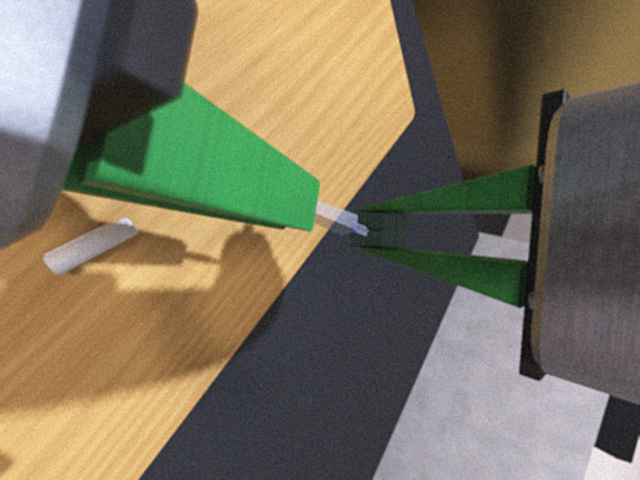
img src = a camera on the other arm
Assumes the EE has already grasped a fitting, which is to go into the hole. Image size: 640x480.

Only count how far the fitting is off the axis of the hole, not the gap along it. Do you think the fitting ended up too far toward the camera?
Yes
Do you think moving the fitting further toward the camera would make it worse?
Yes
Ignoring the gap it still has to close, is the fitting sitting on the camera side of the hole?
Yes
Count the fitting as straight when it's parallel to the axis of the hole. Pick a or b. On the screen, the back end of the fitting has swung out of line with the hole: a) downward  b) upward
b
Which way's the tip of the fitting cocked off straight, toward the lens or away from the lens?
Toward
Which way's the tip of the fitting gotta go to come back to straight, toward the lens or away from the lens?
Away
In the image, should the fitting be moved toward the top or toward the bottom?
Top
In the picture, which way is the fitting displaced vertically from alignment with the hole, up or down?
Down
